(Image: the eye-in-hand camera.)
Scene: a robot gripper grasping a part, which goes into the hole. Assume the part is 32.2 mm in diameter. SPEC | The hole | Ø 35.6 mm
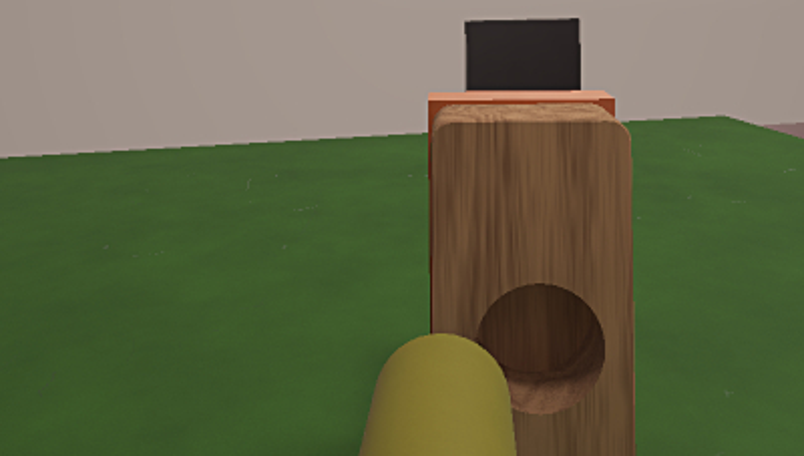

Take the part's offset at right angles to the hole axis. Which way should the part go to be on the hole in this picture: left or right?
right

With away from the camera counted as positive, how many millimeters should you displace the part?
4 mm

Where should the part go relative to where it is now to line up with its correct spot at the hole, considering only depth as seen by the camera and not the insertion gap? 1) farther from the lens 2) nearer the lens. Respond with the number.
1

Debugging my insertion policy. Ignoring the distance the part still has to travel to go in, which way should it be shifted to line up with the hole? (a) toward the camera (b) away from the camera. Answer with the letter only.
b
